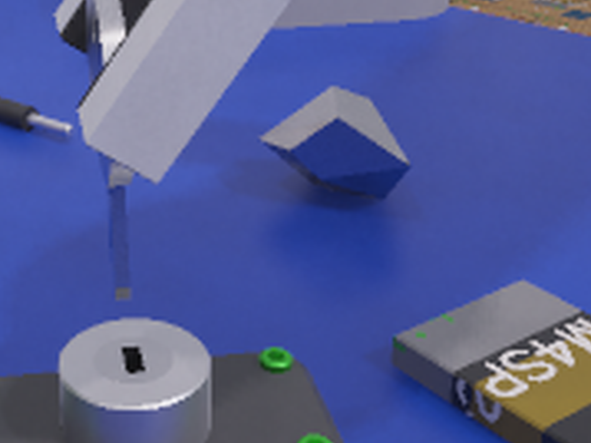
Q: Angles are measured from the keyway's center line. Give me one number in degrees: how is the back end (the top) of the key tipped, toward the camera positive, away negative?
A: -4°
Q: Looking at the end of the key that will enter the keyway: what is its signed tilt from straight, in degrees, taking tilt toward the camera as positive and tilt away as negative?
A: 4°
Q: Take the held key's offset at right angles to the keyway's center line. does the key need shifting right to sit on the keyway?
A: yes
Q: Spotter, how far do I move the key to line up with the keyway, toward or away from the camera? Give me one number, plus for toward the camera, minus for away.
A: +3.9 mm
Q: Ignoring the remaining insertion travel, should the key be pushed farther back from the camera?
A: No.
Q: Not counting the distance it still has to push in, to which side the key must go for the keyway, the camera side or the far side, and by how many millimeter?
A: To the camera side, 3.9 mm.
